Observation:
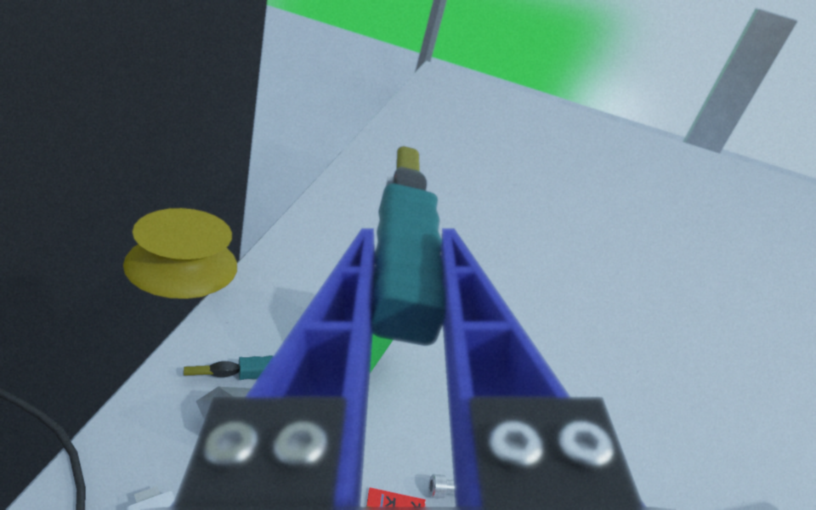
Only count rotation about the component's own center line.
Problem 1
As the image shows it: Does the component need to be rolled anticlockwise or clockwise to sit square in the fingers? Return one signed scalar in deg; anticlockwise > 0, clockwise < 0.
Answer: 14
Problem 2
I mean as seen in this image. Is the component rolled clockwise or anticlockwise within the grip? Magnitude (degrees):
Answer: 14° clockwise
